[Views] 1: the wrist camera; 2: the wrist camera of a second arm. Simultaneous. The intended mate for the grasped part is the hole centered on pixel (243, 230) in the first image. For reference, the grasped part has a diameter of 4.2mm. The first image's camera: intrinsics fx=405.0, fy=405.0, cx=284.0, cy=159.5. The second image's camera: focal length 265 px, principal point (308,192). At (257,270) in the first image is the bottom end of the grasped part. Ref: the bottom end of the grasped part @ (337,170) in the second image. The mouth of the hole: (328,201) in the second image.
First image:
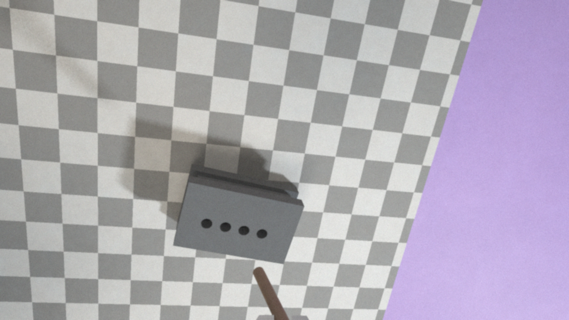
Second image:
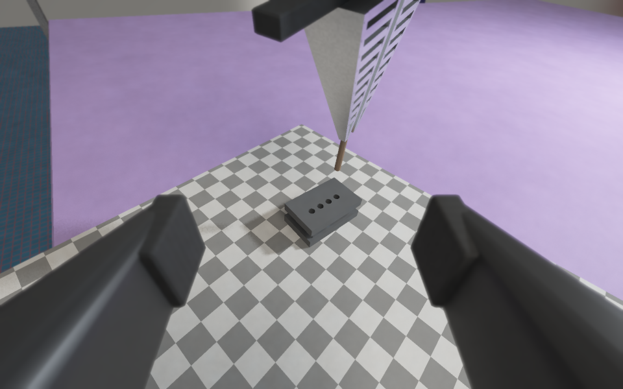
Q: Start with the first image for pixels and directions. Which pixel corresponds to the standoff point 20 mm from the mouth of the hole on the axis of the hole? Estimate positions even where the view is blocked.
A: (247,258)

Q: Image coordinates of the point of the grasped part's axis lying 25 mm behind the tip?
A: (280,316)

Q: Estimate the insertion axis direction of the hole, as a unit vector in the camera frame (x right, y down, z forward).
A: [-0.15, -0.38, 0.91]

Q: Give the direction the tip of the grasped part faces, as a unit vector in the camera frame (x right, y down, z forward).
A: [-0.33, -0.32, 0.89]

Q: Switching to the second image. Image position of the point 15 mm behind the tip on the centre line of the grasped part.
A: (341,149)

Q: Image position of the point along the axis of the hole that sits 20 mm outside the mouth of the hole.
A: (332,181)

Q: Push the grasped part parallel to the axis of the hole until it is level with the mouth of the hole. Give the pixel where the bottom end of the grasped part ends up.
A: (331,198)

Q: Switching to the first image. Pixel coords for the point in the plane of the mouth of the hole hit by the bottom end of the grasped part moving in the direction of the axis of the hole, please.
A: (252,230)

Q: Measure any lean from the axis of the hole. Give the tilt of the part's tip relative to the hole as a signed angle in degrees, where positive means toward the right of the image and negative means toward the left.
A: -11°

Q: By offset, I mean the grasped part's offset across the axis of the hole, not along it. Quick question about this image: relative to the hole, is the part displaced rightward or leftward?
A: It's displaced rightward.

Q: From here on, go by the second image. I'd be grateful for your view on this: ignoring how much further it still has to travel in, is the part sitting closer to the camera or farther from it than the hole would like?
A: farther
